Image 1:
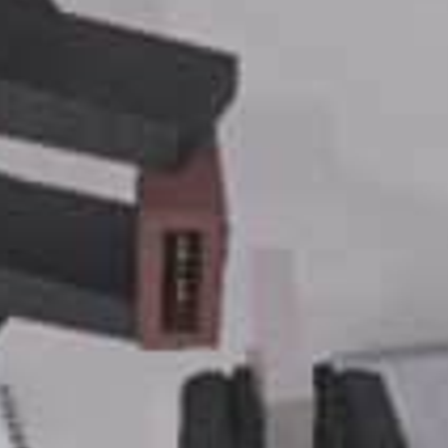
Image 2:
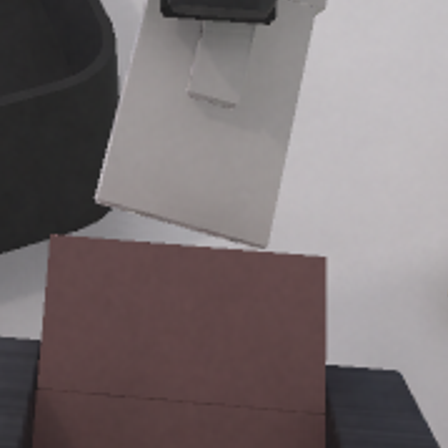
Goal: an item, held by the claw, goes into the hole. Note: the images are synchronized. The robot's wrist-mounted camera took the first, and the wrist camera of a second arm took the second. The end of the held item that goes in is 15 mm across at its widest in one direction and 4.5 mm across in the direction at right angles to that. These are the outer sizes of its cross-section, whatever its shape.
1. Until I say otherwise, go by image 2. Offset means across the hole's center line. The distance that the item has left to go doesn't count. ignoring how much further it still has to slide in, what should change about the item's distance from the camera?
make it closer
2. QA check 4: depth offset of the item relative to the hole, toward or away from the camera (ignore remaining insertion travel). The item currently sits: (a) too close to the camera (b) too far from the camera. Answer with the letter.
b
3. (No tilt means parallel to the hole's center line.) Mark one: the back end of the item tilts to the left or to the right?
right
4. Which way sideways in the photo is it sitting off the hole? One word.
left
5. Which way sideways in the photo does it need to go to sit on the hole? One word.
right
